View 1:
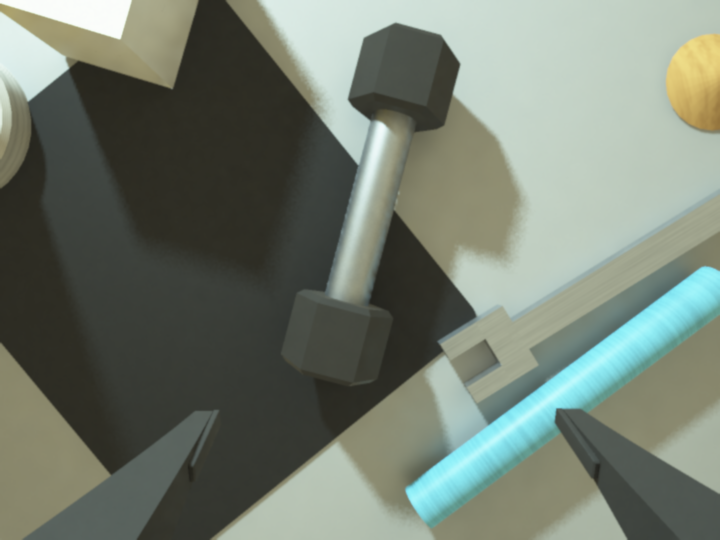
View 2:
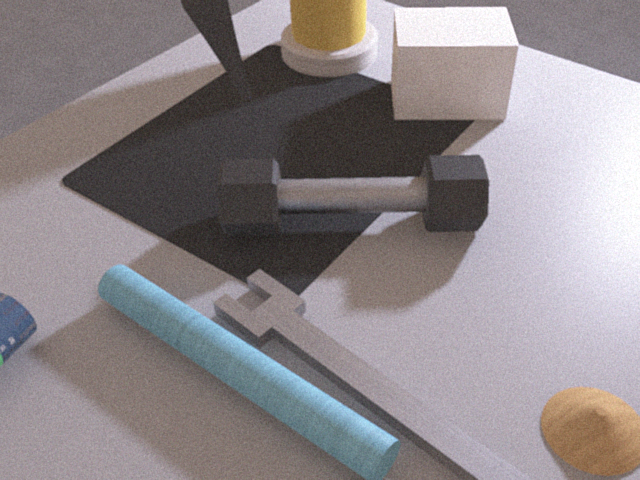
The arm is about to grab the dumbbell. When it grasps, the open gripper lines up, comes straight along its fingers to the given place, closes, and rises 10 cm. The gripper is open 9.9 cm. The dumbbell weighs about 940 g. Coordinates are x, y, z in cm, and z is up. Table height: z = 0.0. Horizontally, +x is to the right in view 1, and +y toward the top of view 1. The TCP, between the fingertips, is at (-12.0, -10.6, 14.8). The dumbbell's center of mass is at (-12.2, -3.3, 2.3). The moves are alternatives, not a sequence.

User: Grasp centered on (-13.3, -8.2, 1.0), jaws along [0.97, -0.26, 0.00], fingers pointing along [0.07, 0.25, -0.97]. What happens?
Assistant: It swings in the fingers, since they grip too far from its center of mass.

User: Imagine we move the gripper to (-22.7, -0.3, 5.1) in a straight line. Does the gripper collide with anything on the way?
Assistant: No.

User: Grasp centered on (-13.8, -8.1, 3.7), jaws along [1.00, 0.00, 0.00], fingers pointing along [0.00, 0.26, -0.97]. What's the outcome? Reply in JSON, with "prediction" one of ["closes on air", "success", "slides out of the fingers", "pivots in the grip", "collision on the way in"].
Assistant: {"prediction": "slides out of the fingers"}

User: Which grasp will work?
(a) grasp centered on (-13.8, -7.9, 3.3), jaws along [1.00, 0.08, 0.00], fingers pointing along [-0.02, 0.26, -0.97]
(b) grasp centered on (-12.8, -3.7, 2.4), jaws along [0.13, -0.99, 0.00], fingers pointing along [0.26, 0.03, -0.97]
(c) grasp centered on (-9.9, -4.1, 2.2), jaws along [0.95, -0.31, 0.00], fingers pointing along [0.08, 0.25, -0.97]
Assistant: (c)

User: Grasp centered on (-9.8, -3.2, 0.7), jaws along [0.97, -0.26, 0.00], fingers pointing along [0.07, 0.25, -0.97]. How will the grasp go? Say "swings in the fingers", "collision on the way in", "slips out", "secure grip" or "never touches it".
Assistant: secure grip
